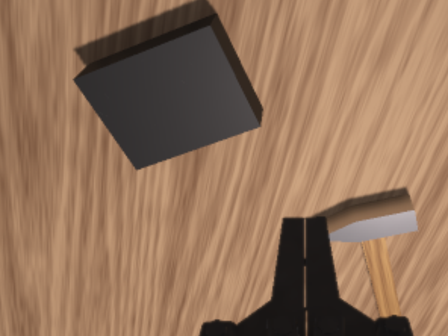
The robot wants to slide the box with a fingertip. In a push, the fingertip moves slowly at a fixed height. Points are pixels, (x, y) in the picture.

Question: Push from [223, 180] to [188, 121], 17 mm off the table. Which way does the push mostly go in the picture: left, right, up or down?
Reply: up

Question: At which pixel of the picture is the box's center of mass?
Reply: [174, 95]

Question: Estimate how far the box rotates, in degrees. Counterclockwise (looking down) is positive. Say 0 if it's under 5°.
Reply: 0
